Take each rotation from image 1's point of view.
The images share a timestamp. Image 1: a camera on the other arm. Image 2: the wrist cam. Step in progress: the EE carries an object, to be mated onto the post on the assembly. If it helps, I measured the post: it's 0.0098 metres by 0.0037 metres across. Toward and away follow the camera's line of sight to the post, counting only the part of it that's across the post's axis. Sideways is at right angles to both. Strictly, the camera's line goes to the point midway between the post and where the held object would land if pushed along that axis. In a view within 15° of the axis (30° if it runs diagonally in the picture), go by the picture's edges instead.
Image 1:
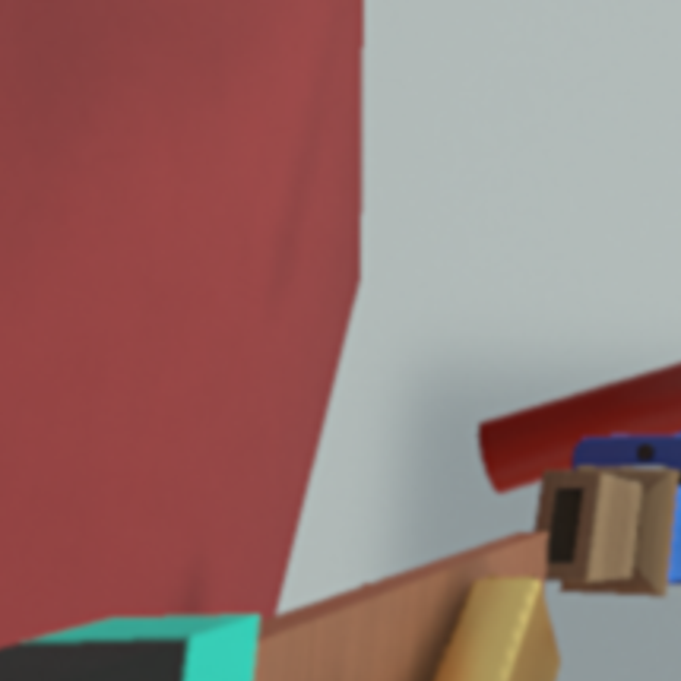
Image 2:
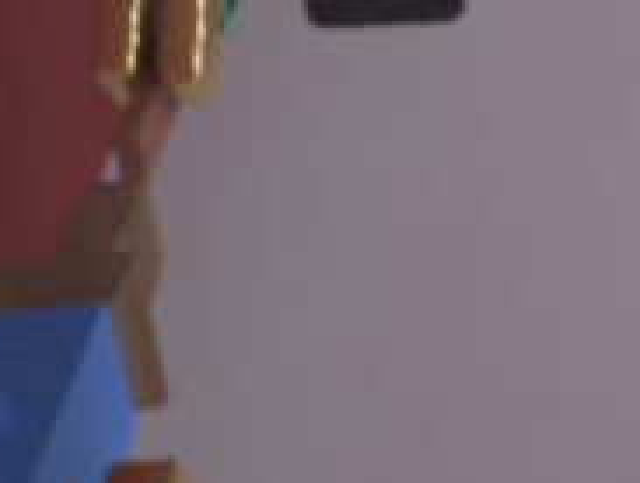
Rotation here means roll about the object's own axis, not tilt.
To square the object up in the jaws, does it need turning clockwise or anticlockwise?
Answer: anticlockwise
